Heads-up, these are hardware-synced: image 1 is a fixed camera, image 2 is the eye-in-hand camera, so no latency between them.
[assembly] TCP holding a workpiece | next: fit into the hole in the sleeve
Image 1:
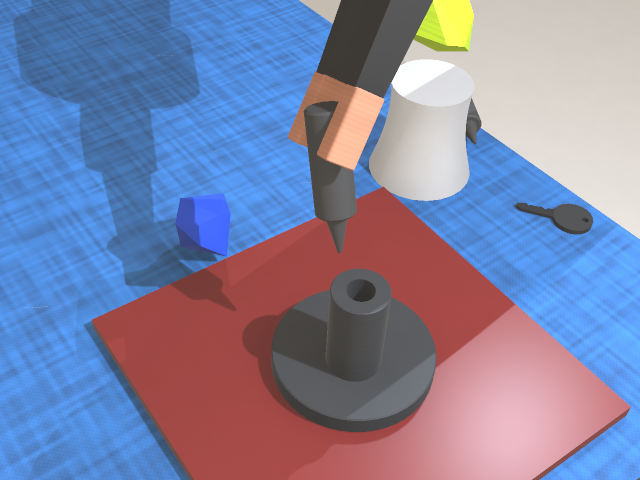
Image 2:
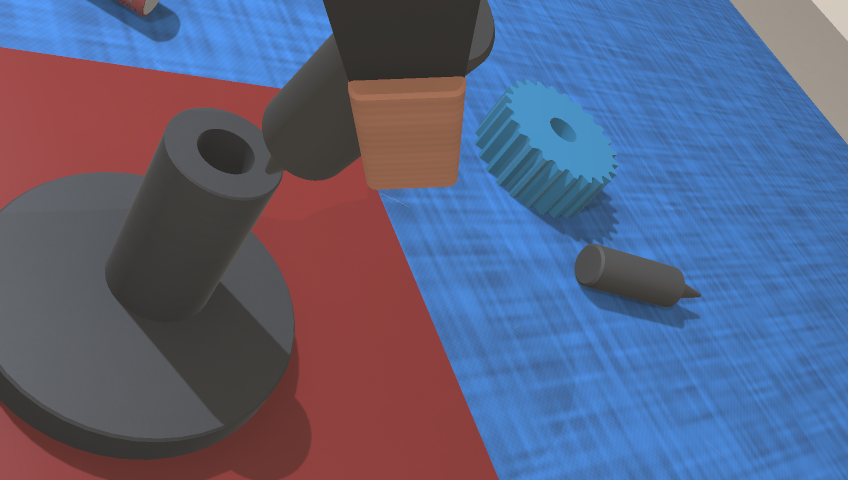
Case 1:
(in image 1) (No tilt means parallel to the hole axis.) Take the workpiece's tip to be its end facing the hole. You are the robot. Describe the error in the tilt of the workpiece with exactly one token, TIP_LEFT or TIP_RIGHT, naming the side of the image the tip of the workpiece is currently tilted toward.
TIP_RIGHT

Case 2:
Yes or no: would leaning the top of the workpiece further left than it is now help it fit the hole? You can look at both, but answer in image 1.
no

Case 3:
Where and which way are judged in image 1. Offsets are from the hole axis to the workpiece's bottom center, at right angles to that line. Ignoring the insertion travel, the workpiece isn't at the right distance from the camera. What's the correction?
Bring it closer to the camera.

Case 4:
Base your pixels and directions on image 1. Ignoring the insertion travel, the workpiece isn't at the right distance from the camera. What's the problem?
It's too far from the camera.

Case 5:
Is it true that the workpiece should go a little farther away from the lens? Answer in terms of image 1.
No

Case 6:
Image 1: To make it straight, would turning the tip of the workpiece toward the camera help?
No

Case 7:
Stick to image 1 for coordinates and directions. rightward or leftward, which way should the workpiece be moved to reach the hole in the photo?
rightward

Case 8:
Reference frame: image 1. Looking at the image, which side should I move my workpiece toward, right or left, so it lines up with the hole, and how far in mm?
Right, 11 mm

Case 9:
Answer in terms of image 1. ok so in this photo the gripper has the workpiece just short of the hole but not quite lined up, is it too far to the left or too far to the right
too far to the left
